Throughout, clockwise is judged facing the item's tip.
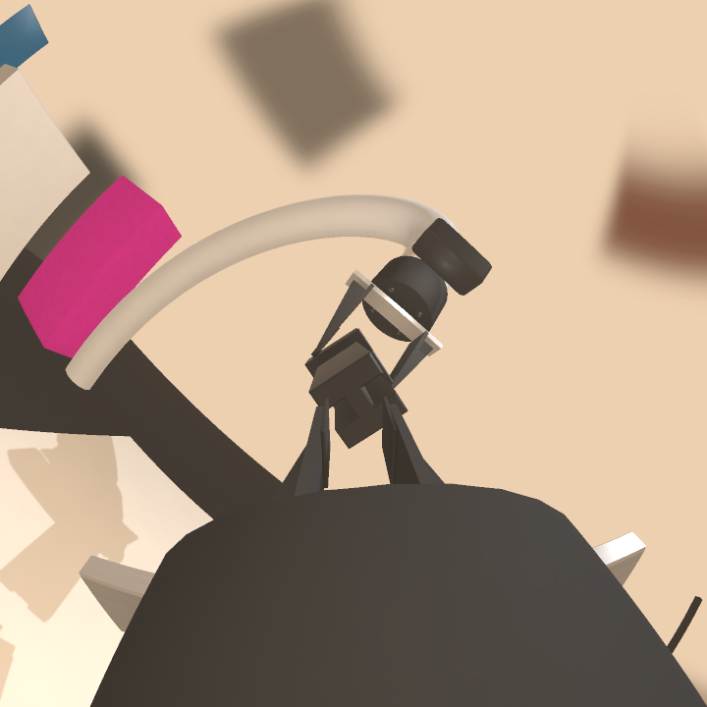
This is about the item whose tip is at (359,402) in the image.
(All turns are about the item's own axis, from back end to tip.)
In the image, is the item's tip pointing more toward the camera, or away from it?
toward

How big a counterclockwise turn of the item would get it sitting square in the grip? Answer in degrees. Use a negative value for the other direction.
16
